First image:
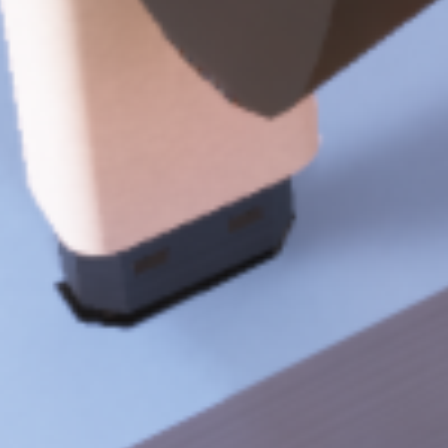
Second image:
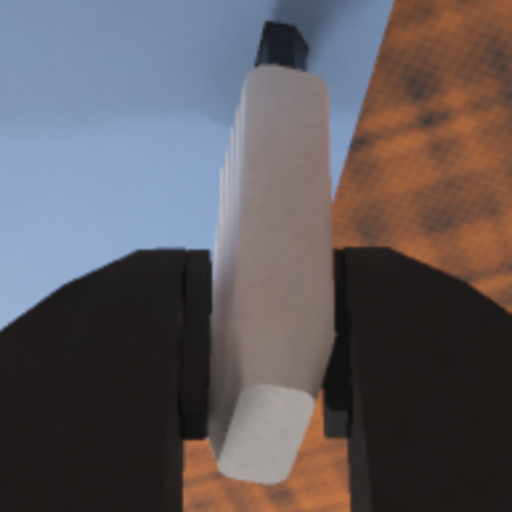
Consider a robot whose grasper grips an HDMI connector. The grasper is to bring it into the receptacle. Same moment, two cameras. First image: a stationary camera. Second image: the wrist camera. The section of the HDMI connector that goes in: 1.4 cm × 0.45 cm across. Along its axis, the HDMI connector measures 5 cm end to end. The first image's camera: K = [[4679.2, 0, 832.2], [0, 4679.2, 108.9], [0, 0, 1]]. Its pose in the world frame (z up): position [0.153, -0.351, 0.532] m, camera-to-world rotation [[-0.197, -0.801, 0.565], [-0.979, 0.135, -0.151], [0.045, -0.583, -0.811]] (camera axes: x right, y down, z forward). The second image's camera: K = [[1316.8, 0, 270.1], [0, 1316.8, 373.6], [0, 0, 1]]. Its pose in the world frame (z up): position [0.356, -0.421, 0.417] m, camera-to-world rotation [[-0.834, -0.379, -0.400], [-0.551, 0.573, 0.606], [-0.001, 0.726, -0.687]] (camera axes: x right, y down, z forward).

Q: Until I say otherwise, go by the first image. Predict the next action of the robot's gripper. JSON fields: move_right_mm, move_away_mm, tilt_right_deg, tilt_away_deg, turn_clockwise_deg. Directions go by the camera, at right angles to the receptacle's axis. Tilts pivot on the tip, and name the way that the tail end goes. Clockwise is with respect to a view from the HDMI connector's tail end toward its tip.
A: {"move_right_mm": -0.2, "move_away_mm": -0.2, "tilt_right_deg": 0, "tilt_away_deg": -1, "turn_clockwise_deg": -2}
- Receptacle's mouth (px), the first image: (183, 261)
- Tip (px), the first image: (185, 255)
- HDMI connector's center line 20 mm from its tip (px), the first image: (163, 49)
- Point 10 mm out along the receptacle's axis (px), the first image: (171, 165)
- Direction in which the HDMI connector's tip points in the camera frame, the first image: [-0.05, 0.60, 0.80]
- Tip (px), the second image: (274, 83)
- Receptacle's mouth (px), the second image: (275, 84)
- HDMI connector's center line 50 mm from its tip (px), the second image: (265, 434)
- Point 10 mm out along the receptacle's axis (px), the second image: (275, 141)
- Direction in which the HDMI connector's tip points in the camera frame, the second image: [0.02, -0.71, 0.70]
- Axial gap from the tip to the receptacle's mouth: 0.3 mm
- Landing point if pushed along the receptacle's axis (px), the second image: (274, 82)
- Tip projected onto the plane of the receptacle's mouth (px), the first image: (186, 257)
